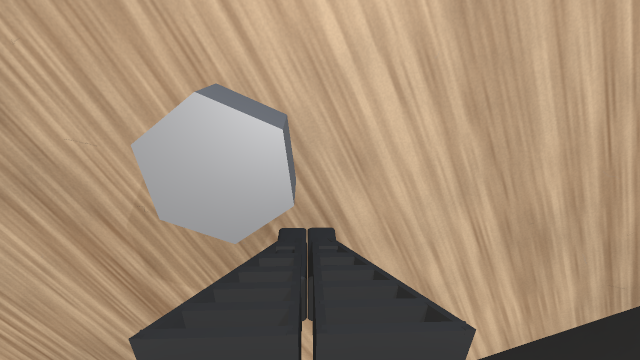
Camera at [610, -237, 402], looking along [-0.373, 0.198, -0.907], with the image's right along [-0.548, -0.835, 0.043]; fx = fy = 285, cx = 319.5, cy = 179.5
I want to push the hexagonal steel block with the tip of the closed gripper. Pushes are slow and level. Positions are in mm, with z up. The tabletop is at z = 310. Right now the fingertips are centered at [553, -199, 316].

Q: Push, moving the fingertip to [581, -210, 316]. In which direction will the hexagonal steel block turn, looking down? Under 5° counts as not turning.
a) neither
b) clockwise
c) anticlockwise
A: c

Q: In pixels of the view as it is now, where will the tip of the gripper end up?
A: [287, 176]

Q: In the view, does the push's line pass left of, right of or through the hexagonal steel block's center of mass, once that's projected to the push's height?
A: Right of it

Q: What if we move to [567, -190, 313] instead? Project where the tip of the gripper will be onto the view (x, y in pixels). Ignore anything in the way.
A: [266, 228]
